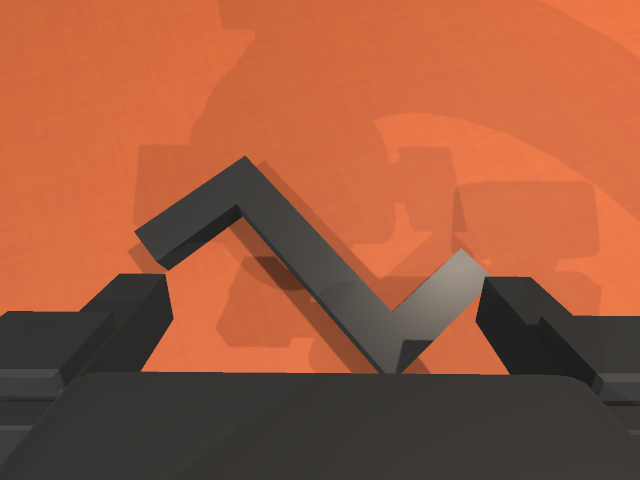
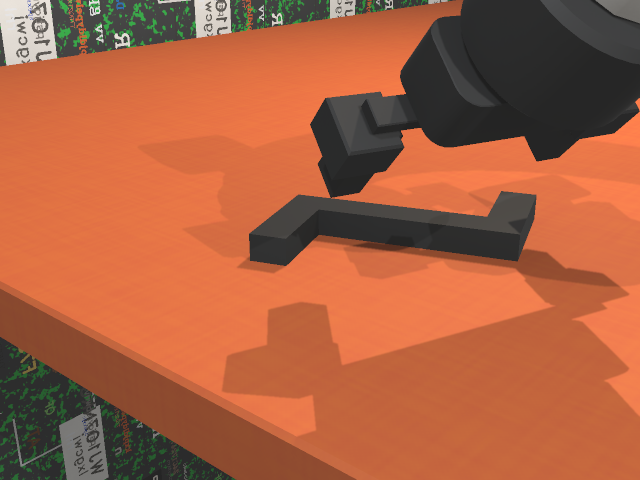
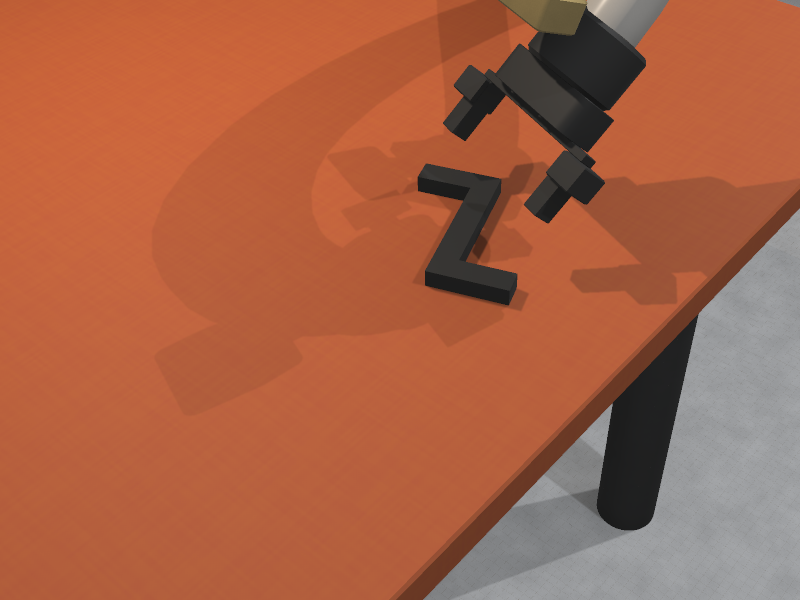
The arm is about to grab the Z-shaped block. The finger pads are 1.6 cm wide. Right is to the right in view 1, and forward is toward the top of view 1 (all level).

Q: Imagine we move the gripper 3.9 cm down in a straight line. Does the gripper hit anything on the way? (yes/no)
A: yes
